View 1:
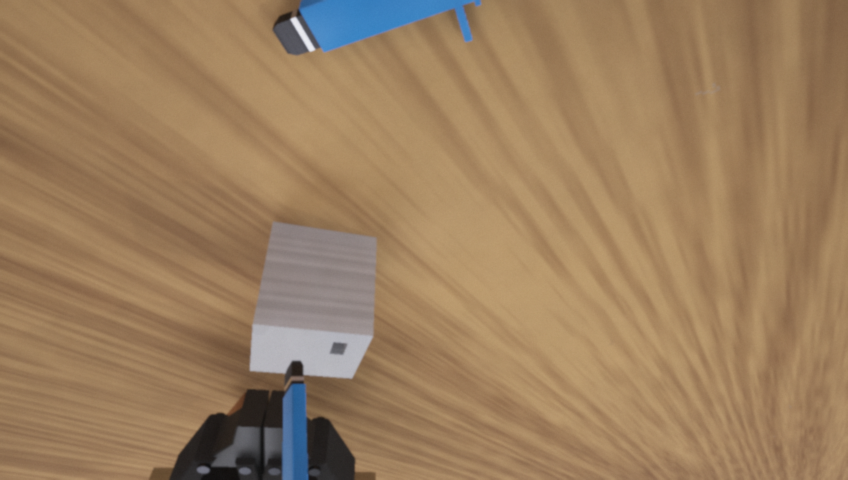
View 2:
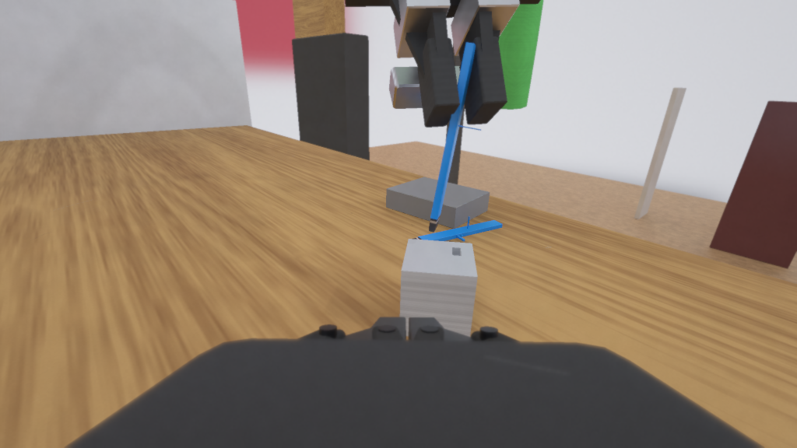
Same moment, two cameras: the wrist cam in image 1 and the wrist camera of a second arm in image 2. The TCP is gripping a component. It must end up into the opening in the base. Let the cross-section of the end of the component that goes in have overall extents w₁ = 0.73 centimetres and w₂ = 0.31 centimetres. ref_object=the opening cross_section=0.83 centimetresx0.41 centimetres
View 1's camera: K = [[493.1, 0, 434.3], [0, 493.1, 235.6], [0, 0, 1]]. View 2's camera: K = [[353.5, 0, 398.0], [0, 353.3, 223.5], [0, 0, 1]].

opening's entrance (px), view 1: (338, 348)
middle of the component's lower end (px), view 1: (293, 365)
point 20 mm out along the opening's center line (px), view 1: (332, 419)
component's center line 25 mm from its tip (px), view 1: (294, 464)
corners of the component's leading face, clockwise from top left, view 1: (292, 360), (300, 360), (295, 369), (286, 369)
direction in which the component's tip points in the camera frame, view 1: [-0.18, -0.78, 0.60]
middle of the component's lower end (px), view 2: (432, 230)
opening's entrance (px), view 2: (456, 251)
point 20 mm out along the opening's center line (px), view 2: (460, 212)
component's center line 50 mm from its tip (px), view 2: (454, 124)
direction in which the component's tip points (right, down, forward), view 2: [-0.16, 0.93, 0.34]
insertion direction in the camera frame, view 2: [-0.02, 0.92, 0.38]
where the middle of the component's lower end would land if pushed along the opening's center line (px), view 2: (431, 245)
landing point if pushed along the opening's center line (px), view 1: (297, 337)

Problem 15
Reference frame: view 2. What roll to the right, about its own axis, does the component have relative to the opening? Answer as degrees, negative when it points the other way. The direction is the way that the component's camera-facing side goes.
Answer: -9

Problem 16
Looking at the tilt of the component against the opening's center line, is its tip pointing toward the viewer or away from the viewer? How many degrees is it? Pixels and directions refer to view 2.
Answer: toward, 3 deg

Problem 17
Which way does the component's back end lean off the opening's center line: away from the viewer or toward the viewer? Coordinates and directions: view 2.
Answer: away

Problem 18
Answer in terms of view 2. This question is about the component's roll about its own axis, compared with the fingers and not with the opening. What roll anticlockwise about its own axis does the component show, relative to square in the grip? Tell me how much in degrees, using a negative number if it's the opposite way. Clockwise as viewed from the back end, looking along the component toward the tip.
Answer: -25

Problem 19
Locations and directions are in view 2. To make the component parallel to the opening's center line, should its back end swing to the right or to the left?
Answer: left

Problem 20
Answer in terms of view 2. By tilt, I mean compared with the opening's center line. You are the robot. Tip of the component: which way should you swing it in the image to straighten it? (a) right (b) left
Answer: a

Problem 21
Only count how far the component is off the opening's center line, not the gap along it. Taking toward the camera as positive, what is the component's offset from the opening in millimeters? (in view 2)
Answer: -4.7 mm

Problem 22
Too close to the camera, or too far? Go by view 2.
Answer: Too far.
